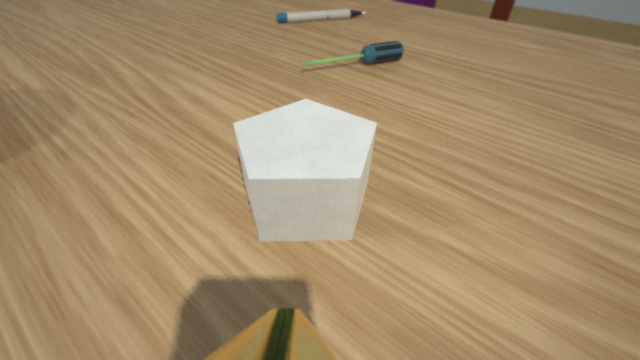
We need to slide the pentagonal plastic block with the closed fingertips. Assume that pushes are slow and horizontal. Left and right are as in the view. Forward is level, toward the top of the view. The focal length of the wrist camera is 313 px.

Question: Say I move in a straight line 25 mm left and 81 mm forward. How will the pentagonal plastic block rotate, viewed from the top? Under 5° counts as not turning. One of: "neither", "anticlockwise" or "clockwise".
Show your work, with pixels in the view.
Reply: The push goes from (286, 313) to (250, 162).
In the view, it goes mostly up.
The center of mass is at (306, 168).
The push's line passes left of the center of mass.
Pushing up, left of the center of mass, turns it clockwise.
Answer: clockwise
